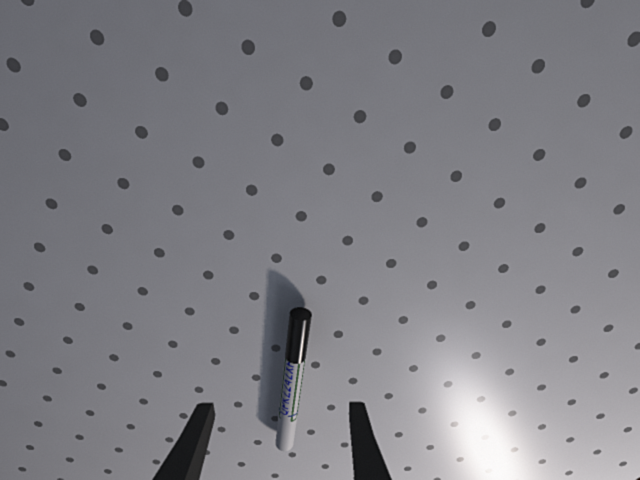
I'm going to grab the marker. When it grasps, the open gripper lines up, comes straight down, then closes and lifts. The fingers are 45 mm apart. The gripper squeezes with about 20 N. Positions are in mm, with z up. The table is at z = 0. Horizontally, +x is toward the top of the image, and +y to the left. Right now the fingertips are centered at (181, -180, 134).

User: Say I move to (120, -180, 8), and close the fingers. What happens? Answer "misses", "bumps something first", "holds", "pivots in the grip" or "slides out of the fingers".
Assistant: holds
